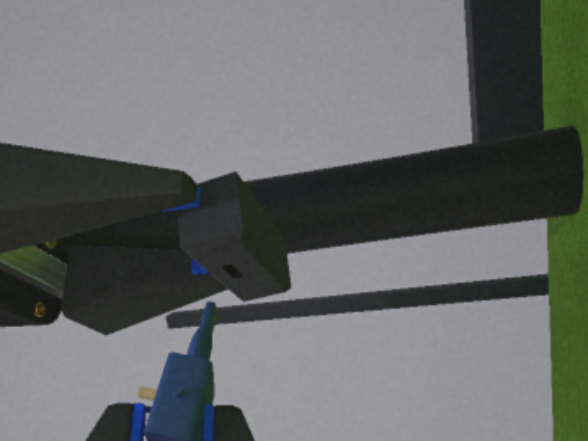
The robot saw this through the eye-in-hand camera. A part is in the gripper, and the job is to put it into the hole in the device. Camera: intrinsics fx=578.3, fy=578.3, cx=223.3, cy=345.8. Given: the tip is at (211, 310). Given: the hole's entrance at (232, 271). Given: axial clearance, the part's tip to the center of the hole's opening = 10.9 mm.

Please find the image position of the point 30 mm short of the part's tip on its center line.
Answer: (176, 432)

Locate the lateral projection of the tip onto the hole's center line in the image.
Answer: (237, 314)

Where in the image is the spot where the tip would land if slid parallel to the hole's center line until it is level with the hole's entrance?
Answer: (207, 267)

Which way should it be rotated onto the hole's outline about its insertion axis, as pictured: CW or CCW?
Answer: CCW

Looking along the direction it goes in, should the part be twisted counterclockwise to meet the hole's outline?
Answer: Yes.

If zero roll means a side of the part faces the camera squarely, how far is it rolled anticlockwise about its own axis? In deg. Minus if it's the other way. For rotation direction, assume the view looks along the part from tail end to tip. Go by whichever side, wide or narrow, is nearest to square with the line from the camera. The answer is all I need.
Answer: +10

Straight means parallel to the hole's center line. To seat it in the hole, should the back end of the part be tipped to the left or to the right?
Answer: right

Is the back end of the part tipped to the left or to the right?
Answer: left

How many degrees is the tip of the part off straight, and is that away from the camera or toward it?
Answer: 11°, away from the camera

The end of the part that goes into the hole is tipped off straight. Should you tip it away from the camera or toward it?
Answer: toward

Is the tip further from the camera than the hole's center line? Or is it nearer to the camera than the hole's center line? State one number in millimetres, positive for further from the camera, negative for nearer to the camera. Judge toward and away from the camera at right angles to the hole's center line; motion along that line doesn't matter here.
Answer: -4.1
